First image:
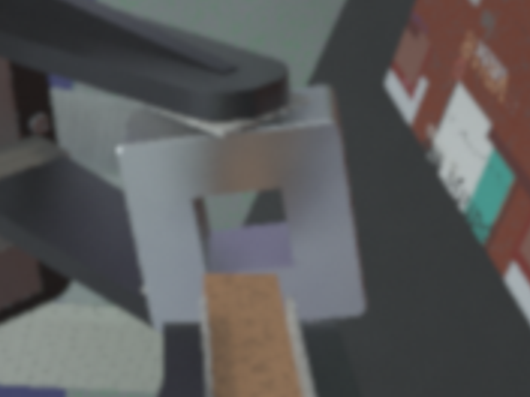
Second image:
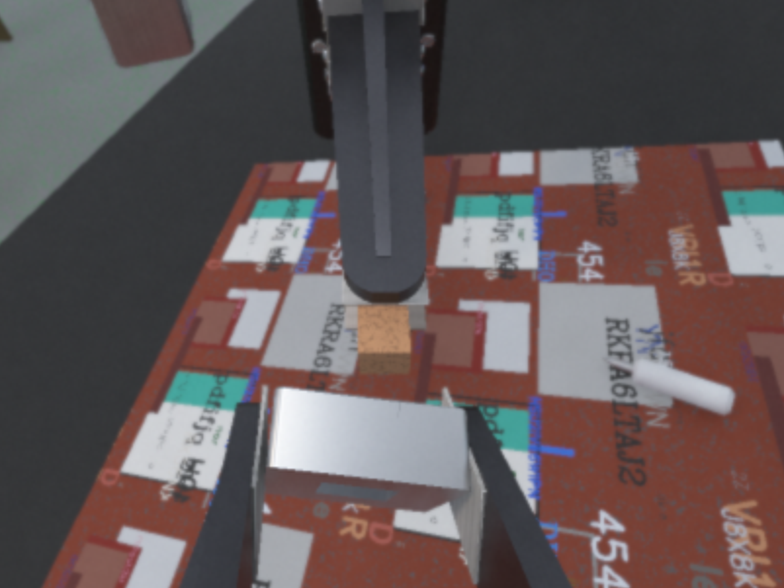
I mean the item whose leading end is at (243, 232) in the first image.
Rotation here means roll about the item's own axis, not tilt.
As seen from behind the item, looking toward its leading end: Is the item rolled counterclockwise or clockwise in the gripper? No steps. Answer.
clockwise
